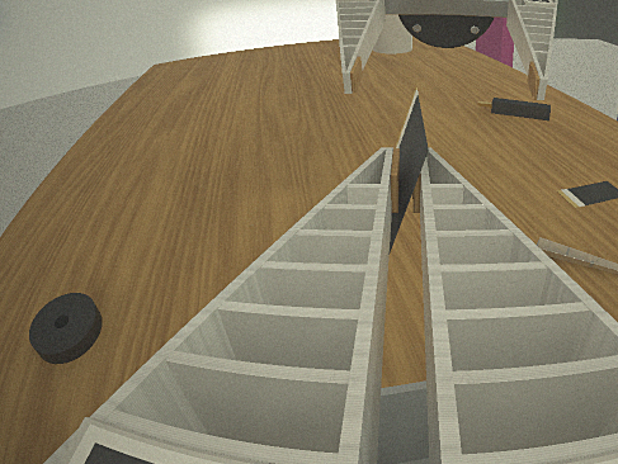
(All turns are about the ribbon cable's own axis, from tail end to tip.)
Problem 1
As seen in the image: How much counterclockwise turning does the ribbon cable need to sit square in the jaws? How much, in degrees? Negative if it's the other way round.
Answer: 18
